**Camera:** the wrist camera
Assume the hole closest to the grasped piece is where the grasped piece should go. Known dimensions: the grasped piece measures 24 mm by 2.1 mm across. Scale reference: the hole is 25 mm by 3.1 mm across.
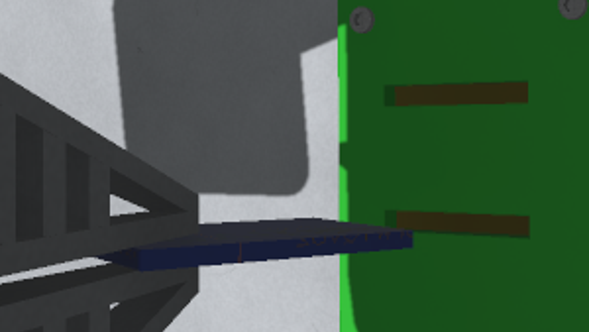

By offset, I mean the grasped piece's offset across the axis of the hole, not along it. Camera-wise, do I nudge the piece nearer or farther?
nearer

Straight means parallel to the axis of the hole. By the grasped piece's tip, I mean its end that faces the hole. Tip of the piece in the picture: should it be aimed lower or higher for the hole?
higher

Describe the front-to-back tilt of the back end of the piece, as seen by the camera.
Leaning away from the camera

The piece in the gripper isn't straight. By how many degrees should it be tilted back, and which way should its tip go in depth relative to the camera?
19.8°, tip away from the camera

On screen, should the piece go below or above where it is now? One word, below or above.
below

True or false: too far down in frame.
False
